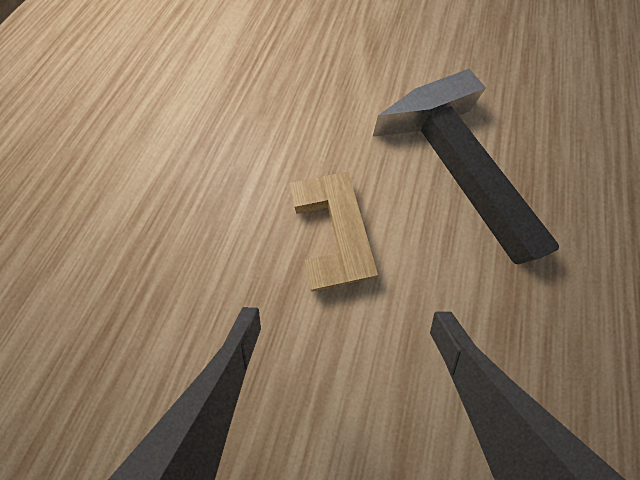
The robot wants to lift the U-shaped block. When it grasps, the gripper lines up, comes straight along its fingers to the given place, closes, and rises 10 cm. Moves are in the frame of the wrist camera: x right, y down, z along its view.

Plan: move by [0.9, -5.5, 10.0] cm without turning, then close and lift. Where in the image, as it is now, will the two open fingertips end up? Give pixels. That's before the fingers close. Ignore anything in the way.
[295, 225] and [391, 226]

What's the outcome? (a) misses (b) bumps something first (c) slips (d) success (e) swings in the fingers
d
